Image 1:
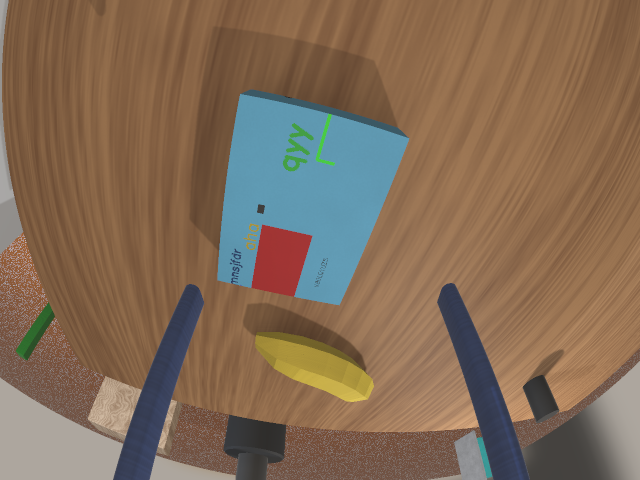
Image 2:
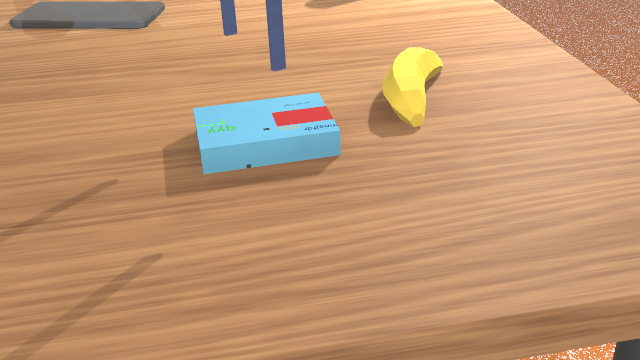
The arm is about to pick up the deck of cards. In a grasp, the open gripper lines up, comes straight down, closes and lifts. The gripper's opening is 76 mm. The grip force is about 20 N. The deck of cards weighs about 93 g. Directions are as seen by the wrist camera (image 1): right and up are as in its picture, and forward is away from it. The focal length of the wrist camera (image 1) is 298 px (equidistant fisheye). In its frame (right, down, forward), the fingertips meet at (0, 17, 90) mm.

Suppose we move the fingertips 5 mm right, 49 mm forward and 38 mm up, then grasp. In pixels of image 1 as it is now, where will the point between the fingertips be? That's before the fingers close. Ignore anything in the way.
(330, 197)

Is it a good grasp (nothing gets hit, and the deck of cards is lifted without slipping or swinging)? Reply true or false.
false

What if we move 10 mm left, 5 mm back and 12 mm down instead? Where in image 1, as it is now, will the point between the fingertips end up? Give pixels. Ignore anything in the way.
(286, 339)

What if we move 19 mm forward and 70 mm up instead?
(320, 106)

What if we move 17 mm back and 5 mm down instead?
(320, 329)

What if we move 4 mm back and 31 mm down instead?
(320, 393)

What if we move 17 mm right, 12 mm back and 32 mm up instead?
(385, 184)

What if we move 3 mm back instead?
(320, 299)

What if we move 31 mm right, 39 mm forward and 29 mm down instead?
(387, 341)
